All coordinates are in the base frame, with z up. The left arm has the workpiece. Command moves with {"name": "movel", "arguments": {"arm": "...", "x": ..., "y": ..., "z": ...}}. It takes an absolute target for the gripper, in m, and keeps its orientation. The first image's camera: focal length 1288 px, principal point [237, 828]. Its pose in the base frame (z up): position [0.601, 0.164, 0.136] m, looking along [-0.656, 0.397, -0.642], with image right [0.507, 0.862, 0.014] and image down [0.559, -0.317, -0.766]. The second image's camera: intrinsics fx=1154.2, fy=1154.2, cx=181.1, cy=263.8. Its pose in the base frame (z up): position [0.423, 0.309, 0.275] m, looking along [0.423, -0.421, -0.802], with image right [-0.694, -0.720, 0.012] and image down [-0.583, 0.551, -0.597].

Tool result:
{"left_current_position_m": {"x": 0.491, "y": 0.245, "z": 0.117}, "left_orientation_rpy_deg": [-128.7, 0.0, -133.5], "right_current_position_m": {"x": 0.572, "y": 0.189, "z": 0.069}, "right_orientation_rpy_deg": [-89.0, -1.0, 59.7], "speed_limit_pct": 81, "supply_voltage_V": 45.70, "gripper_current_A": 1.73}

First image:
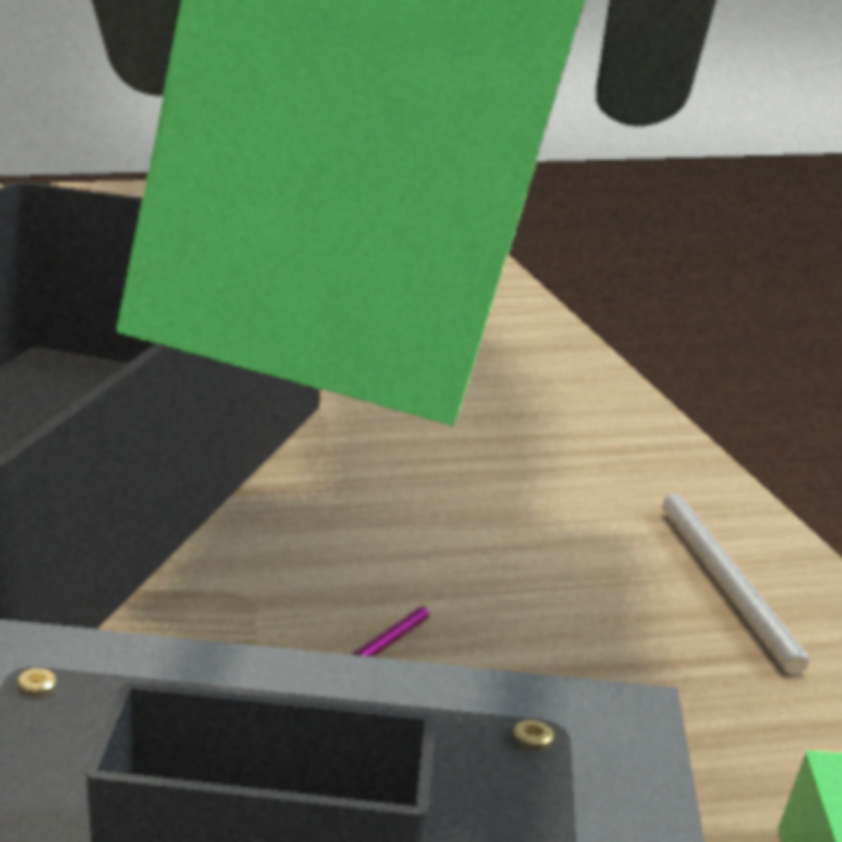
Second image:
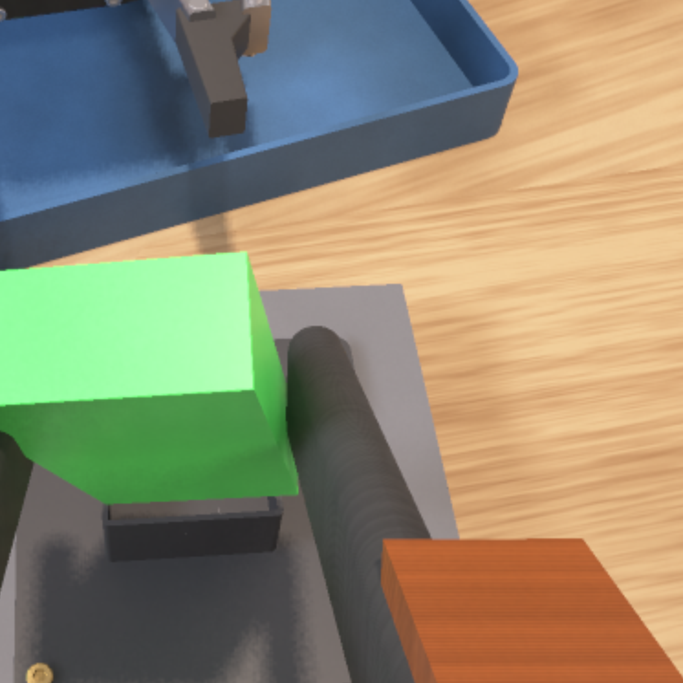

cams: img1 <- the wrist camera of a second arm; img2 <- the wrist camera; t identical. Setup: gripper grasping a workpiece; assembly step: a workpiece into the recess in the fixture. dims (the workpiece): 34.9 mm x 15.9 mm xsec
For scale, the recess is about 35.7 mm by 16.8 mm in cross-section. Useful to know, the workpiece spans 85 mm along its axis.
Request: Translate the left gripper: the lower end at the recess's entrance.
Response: {"name": "movel", "arguments": {"arm": "left", "x": 0.502, "y": 0.236, "z": 0.079}}

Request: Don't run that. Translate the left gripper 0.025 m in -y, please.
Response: {"name": "movel", "arguments": {"arm": "left", "x": 0.491, "y": 0.220, "z": 0.117}}

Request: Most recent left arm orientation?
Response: [-128.7, 0.0, -133.5]
